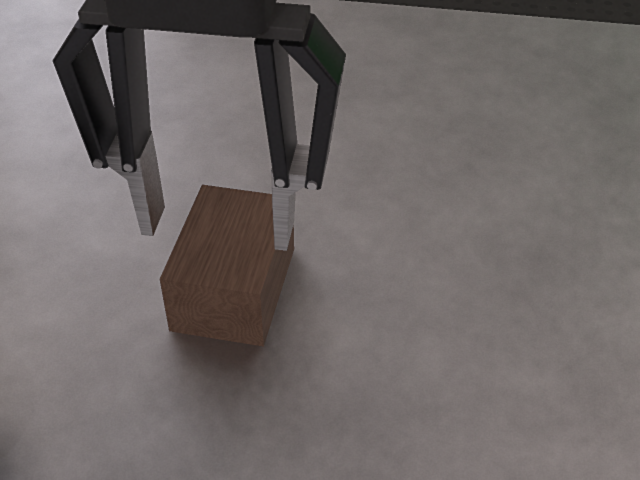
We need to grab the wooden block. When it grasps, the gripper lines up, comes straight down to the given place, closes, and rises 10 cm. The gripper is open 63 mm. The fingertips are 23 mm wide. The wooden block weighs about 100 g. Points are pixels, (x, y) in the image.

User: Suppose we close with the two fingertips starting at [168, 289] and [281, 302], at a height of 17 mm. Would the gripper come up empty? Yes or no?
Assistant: No
